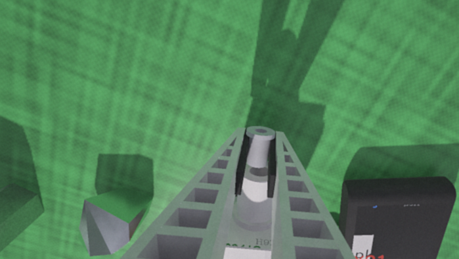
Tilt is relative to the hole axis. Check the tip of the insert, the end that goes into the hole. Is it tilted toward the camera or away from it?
Toward the camera
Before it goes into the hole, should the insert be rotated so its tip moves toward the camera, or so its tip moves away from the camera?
It should be rotated so its tip moves away from the camera.
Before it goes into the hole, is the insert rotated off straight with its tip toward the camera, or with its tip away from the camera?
It's rotated with its tip toward the camera.
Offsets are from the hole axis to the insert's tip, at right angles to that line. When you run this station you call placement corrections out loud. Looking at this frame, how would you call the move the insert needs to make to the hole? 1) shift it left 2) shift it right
2
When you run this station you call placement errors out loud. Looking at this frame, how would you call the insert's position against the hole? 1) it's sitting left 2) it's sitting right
1
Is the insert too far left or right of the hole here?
left
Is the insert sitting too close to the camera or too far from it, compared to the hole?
Too close
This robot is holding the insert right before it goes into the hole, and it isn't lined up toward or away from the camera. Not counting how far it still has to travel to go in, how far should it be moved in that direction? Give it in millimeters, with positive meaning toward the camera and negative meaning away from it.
-3.8 mm
